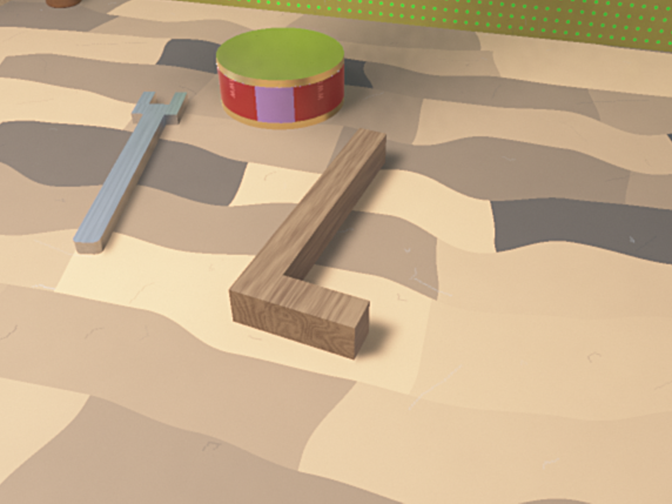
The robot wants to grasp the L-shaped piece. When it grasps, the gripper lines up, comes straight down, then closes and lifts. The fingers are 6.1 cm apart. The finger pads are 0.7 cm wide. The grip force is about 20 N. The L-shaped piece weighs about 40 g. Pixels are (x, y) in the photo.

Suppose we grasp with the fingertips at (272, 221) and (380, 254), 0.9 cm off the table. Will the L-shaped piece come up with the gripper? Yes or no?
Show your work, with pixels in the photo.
Way in: clear.
The fingers overlap it by 1.1 cm from their tips.
Width at the pads: 1.7 cm
Once gripped, the pads press on it head-on.
Weight: about 40 g
Center of mass: (319, 234), 0.5 cm horizontally from the middle of where it's gripped
The pads can hold that.
Answer: Yes
